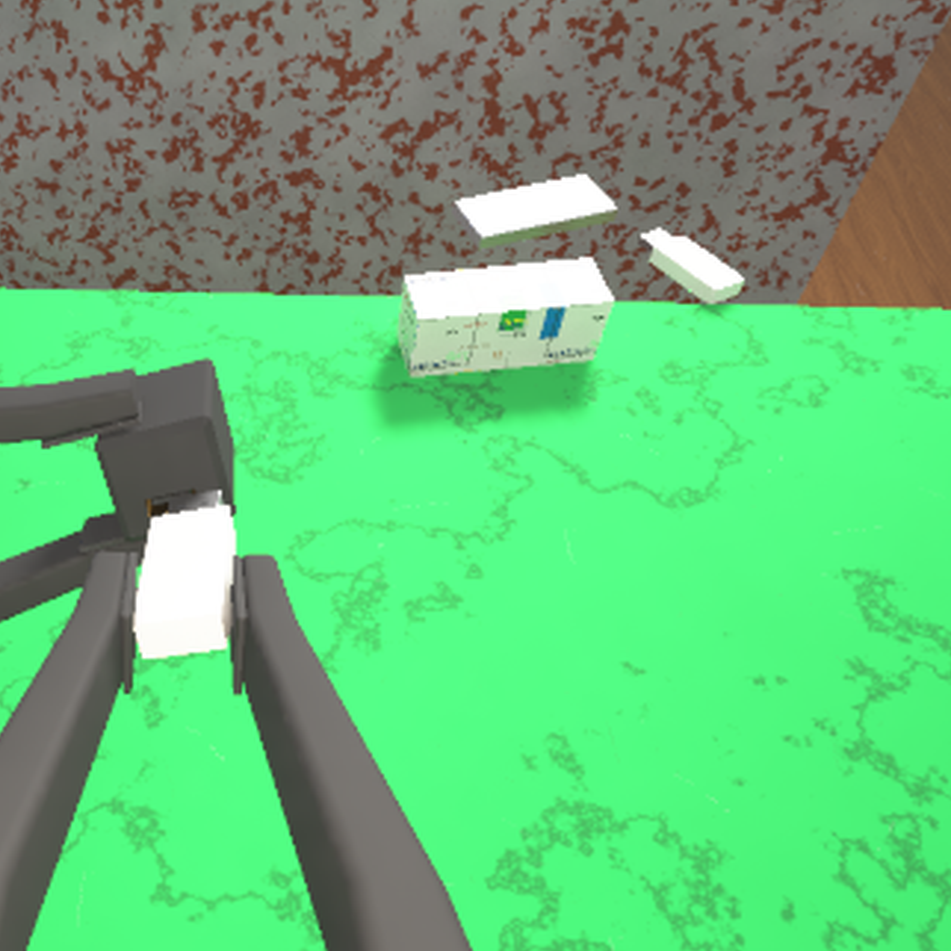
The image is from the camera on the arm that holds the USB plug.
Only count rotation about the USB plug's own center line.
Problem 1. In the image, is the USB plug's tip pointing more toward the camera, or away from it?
Away
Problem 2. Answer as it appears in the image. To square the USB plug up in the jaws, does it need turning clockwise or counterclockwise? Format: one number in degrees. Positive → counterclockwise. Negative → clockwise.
-13
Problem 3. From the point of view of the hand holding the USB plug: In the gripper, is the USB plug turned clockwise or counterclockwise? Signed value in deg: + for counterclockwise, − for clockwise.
13
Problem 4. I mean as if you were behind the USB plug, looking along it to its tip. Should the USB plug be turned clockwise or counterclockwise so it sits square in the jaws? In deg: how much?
13 degrees clockwise
